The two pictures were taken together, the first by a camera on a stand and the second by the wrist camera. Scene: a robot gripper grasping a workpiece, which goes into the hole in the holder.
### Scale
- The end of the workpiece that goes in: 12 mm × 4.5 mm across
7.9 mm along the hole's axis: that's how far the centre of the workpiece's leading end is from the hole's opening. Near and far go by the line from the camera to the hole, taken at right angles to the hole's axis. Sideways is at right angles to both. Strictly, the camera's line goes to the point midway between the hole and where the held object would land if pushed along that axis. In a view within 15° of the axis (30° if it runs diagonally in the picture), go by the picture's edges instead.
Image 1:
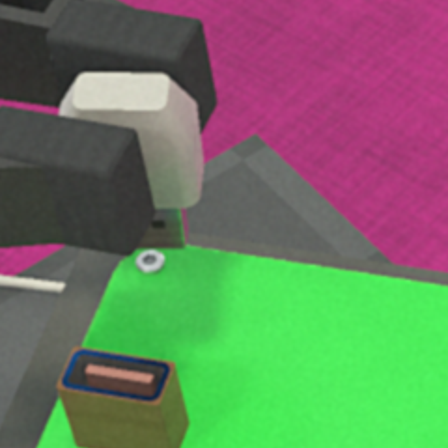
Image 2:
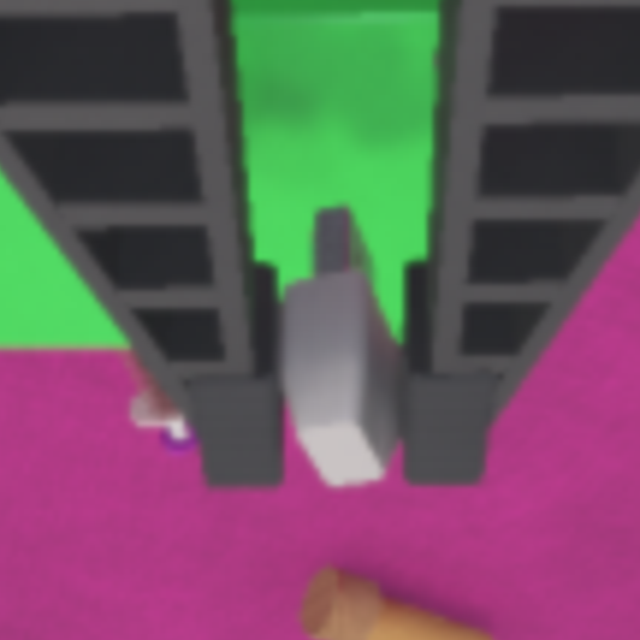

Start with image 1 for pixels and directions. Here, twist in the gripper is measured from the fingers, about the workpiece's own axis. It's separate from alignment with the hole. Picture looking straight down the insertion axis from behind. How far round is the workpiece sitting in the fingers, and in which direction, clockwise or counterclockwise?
16° counterclockwise
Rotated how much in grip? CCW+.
+16°
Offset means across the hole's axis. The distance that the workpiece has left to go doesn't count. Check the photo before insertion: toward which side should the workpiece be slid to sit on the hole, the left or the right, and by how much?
The left, 8.9 mm
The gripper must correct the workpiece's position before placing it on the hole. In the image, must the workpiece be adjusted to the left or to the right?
To the left
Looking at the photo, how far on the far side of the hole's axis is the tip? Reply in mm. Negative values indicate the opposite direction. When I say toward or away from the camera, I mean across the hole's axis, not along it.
16.8
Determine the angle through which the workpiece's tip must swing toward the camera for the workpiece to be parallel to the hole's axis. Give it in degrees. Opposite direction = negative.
0
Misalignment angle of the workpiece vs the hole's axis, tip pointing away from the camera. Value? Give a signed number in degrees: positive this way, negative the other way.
0
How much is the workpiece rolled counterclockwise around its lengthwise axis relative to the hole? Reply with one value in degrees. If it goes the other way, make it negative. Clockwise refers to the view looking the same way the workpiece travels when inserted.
13
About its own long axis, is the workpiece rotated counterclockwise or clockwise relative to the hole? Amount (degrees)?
Counterclockwise, 13°
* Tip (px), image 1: [145, 238]
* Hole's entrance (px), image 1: [116, 375]
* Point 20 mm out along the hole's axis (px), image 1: [91, 288]
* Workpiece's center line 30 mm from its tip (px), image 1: [121, 92]
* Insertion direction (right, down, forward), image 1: [-0.03, 0.64, 0.77]
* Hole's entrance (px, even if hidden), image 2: [197, 195]
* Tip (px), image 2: [345, 238]
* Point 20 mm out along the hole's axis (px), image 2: [181, 324]
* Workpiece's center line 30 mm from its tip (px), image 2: [341, 453]
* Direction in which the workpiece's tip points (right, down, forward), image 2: [0.01, -0.92, 0.38]
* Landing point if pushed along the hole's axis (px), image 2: [348, 189]
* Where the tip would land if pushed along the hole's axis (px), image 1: [153, 272]
